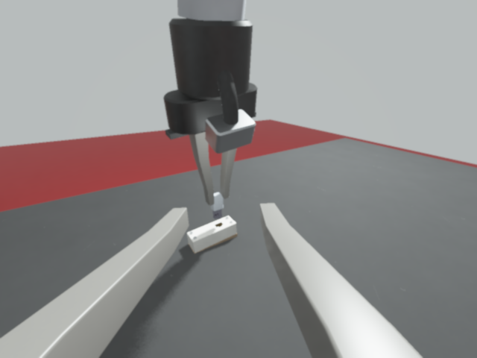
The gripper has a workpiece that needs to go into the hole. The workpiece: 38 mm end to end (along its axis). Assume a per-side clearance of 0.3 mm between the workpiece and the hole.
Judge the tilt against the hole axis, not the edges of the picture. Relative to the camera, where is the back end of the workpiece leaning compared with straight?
Away from the camera
